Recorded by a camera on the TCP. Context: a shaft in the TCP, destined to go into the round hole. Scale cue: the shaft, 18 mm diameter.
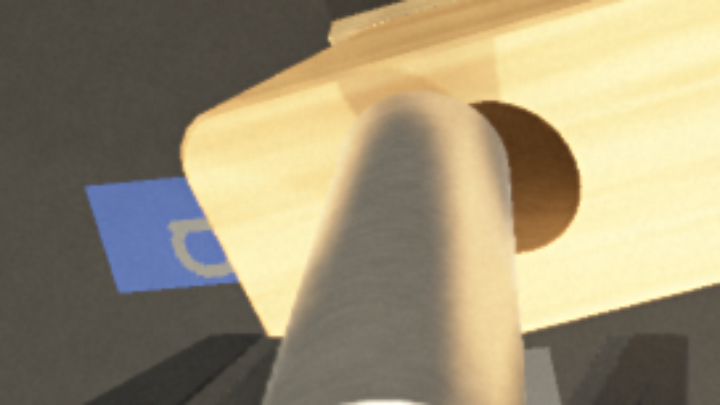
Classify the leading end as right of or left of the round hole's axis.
left
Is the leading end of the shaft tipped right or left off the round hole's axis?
left
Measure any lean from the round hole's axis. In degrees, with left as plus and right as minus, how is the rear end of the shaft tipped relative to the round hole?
-18°
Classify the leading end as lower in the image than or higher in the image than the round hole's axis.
higher
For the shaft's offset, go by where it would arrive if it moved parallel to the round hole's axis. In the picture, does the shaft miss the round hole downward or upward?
It misses upward in the picture.
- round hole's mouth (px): x=501, y=179
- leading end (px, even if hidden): x=426, y=165
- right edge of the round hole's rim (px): x=580, y=179
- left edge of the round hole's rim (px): x=422, y=179
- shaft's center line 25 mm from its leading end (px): x=419, y=232
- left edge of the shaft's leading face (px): x=360, y=170
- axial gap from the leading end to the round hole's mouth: 3.3 mm
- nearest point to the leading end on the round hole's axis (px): x=493, y=187
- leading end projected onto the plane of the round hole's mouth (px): x=436, y=156
